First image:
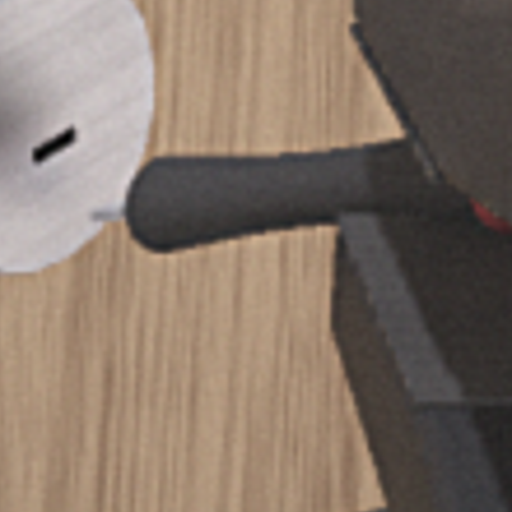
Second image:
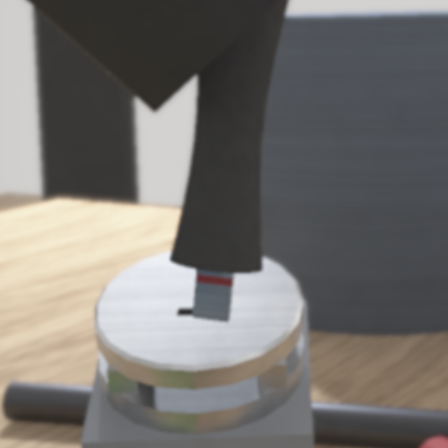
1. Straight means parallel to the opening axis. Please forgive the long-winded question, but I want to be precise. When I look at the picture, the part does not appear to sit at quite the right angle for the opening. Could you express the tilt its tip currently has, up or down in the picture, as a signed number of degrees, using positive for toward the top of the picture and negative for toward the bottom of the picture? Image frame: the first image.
-19°
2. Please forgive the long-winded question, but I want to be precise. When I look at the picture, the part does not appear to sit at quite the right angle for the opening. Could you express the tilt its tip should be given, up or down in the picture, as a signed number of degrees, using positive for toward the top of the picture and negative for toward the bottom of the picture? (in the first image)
+19°
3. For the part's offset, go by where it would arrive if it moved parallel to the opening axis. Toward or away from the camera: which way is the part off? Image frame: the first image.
Away from the camera
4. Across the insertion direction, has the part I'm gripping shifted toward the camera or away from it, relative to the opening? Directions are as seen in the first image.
It has shifted away from the camera.
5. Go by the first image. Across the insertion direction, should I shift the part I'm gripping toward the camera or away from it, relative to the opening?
I should shift it toward the camera.
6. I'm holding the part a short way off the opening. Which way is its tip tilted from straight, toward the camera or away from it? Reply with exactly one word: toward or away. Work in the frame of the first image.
away
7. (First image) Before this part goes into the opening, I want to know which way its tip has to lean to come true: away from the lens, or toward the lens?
Toward the lens
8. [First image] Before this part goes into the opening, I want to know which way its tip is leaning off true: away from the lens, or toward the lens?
Away from the lens
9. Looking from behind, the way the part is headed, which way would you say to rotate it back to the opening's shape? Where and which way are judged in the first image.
Counterclockwise.
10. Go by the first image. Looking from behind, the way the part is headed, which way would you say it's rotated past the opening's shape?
Clockwise.
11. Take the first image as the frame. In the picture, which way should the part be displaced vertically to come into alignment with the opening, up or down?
Up
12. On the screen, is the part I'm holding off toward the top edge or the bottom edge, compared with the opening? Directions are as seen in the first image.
bottom
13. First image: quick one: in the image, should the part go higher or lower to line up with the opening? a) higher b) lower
a
